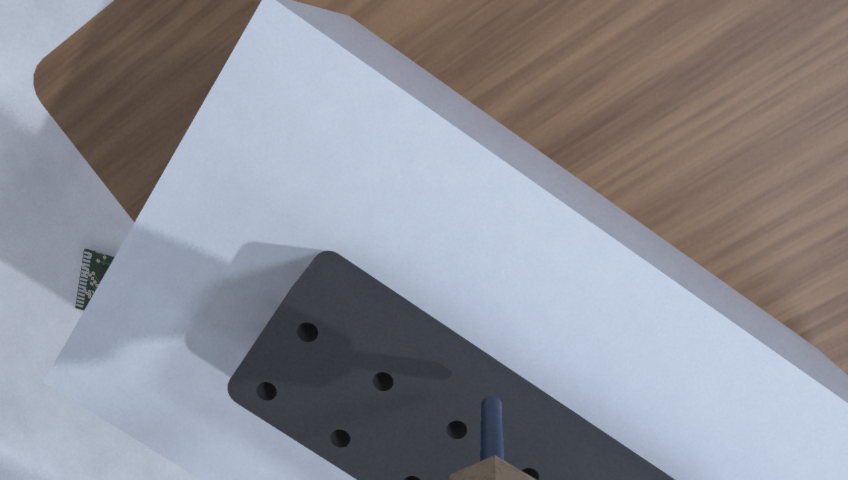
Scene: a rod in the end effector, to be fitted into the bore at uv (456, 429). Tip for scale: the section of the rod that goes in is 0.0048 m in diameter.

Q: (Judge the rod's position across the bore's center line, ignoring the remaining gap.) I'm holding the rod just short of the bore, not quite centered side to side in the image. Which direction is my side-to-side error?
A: Rightward.

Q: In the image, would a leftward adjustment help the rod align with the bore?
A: Yes

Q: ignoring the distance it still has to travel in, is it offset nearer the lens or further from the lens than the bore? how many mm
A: nearer the lens, 15 mm
